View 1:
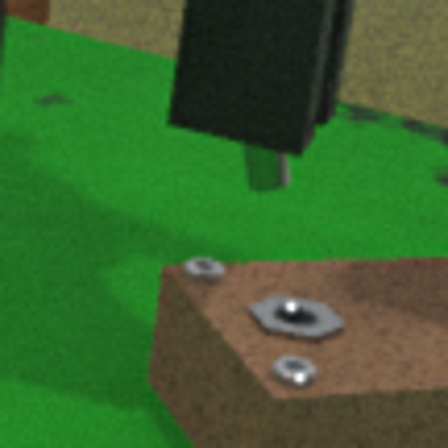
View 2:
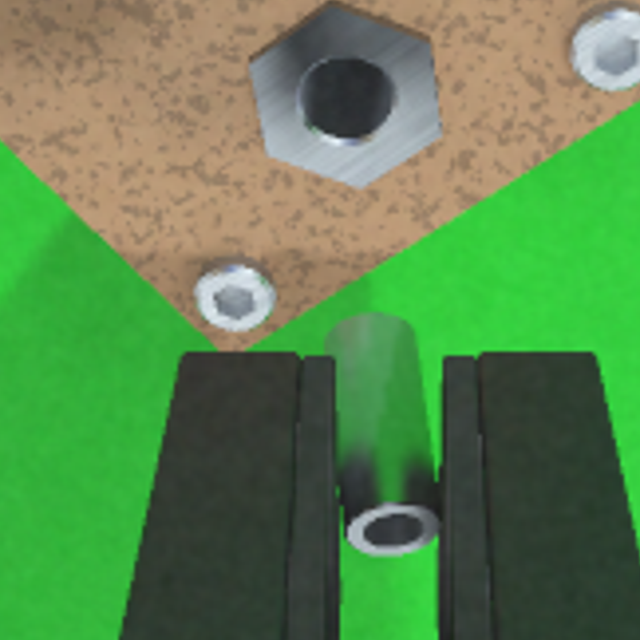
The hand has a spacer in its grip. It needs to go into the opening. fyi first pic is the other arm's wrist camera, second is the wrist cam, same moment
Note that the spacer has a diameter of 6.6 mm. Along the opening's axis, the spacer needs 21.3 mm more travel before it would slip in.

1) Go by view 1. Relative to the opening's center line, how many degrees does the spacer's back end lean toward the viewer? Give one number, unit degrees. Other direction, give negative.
3
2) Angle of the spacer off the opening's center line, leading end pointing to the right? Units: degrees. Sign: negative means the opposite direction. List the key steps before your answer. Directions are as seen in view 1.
Leading end at (269, 183)
10 mm back along its center line: (260, 124)
If it were straight, that would be at (277, 123)
The difference has a component of 16.7 px to the left
At about 6.35 px/mm, that's 16.7 / 6.35 = 2.6 mm
Its back end leans asin(2.6 / 10) = 15° that way, so its leading end points to the right
Answer: 15
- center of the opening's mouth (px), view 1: (296, 315)
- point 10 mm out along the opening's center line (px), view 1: (304, 256)
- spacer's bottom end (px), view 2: (369, 342)
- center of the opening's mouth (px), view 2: (346, 101)
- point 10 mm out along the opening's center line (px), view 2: (344, 172)
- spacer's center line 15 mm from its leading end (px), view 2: (392, 520)
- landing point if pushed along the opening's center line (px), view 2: (371, 177)
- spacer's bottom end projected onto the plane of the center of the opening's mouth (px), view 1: (252, 309)
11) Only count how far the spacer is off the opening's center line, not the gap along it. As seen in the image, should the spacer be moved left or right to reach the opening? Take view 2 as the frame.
Left
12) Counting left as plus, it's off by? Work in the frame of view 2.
-2.0 mm
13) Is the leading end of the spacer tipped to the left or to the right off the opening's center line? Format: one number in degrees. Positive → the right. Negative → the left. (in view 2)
-6
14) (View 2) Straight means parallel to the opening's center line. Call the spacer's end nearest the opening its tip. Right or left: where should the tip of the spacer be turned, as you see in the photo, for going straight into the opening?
right
